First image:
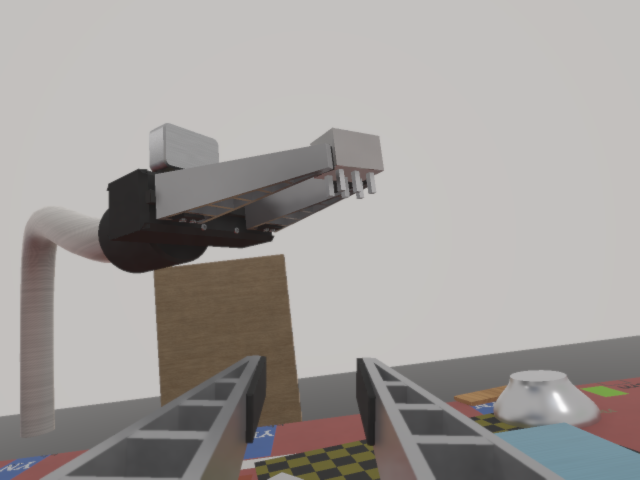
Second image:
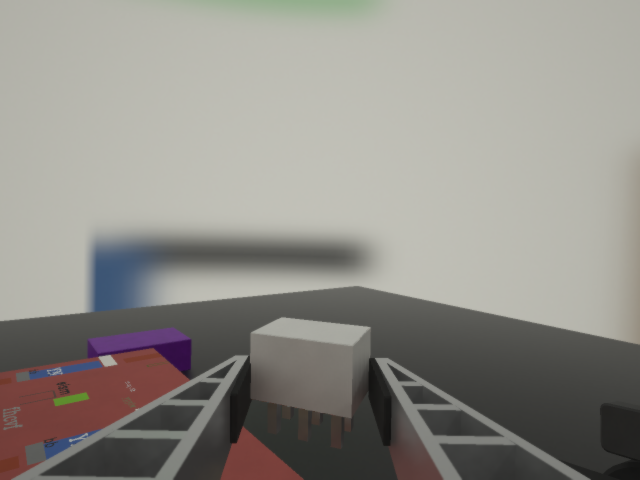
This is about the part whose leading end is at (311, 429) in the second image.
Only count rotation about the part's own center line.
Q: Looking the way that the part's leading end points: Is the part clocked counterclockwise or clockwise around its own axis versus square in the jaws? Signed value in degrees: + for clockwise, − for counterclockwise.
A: 21
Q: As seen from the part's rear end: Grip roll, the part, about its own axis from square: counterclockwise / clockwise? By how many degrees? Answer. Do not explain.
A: Clockwise, 21 deg
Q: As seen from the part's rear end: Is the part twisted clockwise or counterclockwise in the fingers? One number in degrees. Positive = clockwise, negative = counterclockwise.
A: 21
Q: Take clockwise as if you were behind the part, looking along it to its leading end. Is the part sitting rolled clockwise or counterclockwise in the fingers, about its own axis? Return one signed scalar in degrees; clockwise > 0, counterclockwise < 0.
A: 21
